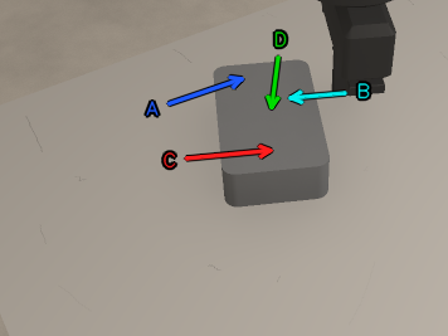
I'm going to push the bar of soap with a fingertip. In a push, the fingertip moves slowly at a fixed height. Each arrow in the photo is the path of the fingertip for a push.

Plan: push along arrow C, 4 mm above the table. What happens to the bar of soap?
It slides, and turns counterclockwise by about 15° (seen from above).
